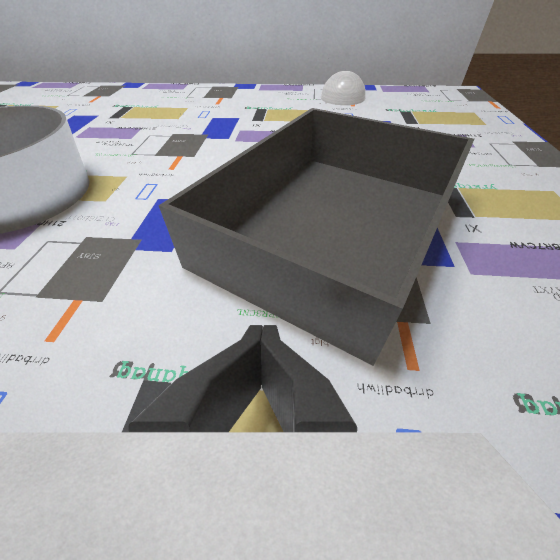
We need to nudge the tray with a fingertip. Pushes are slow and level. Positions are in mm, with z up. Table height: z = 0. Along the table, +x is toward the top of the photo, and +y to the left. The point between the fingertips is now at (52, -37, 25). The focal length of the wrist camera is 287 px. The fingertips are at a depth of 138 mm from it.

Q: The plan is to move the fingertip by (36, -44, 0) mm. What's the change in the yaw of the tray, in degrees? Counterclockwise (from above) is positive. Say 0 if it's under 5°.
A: 9
